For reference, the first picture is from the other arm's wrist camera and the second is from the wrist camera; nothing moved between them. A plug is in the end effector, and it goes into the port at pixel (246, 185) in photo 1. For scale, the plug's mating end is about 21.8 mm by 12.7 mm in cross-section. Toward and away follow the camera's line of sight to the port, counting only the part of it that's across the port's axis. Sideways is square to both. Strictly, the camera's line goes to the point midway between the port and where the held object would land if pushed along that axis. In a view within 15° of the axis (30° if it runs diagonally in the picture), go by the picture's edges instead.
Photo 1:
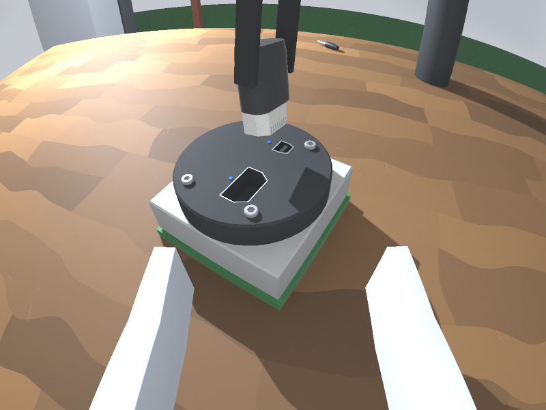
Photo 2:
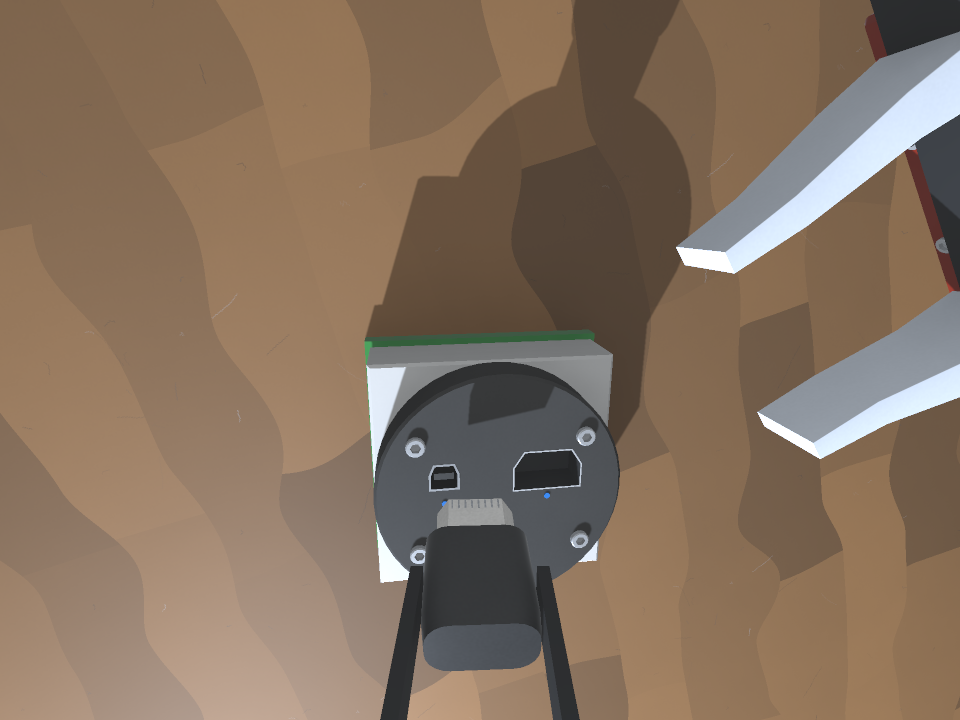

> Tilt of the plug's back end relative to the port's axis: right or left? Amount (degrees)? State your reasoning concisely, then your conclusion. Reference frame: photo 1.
Tip at [268, 127]
30 mm back along its center line: [262, 68]
If it were straight, that would be at [266, 71]
The difference has a component of 3.2 px left
At about 2.25 px/mm, that's 3.2 / 2.25 = 1.4 mm
Its back end leans asin(1.4 / 30) = 3° that way, so its tip points right
=> Left, 3°
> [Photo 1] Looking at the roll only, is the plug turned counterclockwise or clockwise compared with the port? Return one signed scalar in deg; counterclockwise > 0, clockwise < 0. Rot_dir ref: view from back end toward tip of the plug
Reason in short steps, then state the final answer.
Across its tip, its midline runs from [257, 125] to [279, 129]
Matched to the port, that would run from [257, 125] to [279, 129]
So it's rolled about 0°
=> 0
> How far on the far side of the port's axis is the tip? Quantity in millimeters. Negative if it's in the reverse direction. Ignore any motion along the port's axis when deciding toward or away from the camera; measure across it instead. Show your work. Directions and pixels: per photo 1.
Photo 1: tip at [268, 127], port at [246, 185]
Photo 2: tip at [474, 515], port at [547, 469]
Let g be the gap along the axis, d the offset away from photo 1's camera, and s the offset to the right in photo 1
s ≈ 12.5 mm
In photo 1 it looks 27.4 mm out along the axis: 0.72 g + 0.7 d - 0.04 s = 27.4
In photo 2 it looks -25.3 mm across the axis (right is positive): -0.99 d - 0.14 s = -25.3
Solving: g = 15.6 mm, d = 23.8 mm
=> +23.8
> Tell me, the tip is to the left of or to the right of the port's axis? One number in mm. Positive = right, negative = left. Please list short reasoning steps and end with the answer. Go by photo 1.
Tip at [268, 127], port at [246, 185]
Gap along the axis ≈ 15.9 mm
Pushed straight in, it lands at [269, 152]
Its miss has a component of 25.2 px right
Scale that way ≈ 2.01 px/mm
Offset = 25.2 / 2.01 = 12.5 mm
=> +12.5
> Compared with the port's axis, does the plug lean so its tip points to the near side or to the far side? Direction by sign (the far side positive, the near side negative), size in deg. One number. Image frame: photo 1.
-9
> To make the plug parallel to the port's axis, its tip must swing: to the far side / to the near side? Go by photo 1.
Far side
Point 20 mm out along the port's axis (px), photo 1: [242, 152]
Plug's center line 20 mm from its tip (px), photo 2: [477, 569]
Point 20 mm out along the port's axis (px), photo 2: [566, 502]
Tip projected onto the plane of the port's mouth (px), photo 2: [467, 487]
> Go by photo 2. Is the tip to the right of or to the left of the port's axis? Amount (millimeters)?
Left, 26.3 mm
